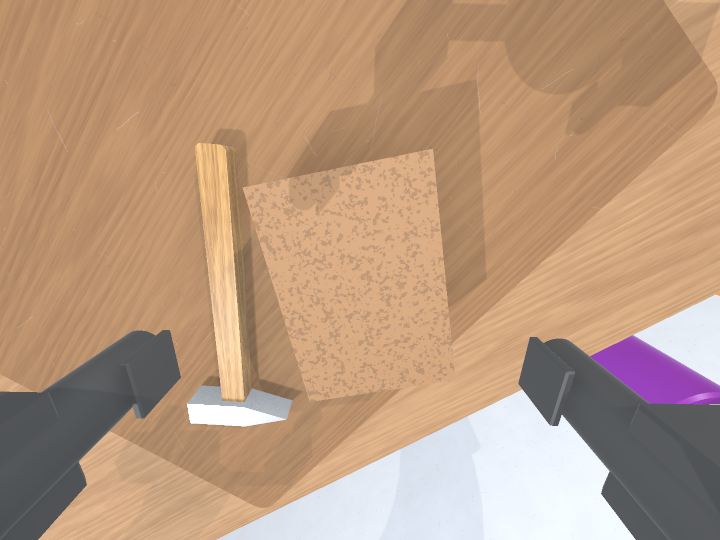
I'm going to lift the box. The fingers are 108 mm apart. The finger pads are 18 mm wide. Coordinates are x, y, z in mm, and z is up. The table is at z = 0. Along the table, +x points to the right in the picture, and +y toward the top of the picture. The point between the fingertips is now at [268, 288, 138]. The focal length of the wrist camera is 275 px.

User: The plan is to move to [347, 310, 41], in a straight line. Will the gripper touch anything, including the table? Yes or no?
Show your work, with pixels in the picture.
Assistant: Path of the gripper's tip: [350, 357] to [483, 230]
Height above the table: 138 mm to 41 mm
After 89 mm, a finger hits the box at [355, 256].
Answer: Yes

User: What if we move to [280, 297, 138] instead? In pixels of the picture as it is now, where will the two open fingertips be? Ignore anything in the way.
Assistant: [209, 329] and [567, 336]

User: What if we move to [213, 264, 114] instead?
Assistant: [94, 369] and [351, 374]

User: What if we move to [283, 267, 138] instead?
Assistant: [236, 407] and [557, 413]

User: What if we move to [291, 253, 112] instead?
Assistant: [282, 386] and [526, 390]

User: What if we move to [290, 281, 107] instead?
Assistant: [277, 324] and [531, 329]

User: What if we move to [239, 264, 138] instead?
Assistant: [107, 414] and [425, 420]

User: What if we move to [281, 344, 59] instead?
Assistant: [275, 170] and [484, 174]

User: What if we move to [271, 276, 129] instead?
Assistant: [207, 369] and [511, 374]
